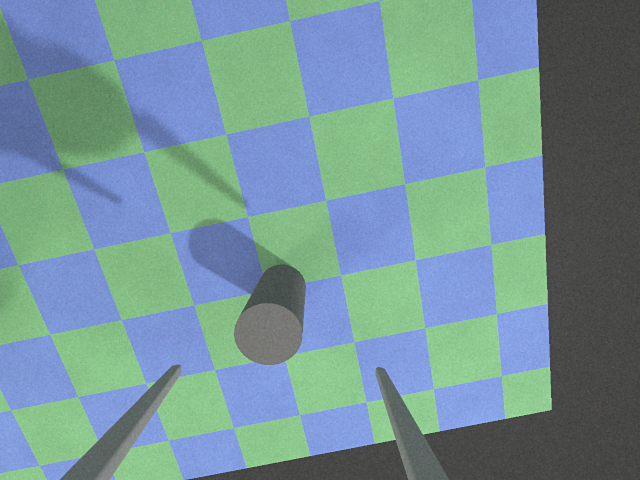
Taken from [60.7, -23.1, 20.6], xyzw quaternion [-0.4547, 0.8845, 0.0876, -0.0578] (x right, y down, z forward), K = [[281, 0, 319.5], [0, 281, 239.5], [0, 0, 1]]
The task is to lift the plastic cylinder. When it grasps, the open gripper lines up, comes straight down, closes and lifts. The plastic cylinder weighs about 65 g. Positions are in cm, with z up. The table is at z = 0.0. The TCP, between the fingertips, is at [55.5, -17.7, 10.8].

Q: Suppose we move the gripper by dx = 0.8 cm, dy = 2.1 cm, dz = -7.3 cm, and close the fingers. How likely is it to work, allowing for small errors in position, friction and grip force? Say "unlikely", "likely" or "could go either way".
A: likely

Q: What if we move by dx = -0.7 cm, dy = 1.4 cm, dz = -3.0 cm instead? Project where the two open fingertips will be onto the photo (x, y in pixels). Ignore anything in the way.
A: [197, 354] and [348, 356]

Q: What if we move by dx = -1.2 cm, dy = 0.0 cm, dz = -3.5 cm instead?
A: [228, 341] and [373, 343]

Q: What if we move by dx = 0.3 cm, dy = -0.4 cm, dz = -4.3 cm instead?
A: [219, 309] and [361, 311]

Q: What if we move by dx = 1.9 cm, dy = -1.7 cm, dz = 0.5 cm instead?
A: [175, 313] and [388, 317]

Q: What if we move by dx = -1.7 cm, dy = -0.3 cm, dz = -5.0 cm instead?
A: [245, 329] and [377, 331]

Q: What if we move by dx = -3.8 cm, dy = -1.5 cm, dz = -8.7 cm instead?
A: [290, 315] and [396, 317]
